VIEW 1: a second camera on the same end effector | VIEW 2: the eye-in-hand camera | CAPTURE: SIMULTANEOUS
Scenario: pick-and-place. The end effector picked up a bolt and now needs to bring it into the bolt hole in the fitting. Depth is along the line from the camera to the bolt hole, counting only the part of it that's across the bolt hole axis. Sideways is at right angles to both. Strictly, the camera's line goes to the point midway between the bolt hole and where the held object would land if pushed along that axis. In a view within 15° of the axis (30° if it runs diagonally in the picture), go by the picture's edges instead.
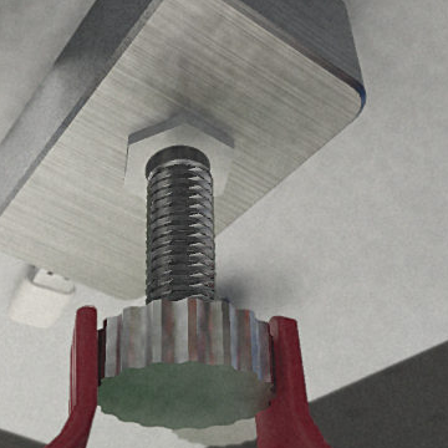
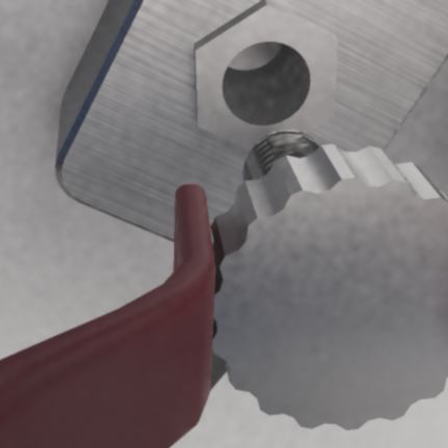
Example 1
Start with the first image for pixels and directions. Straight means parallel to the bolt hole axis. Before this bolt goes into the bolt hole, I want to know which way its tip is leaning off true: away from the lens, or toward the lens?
Toward the lens

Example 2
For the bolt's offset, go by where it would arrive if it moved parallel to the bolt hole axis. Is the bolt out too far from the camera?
No

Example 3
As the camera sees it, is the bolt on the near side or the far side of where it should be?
the near side
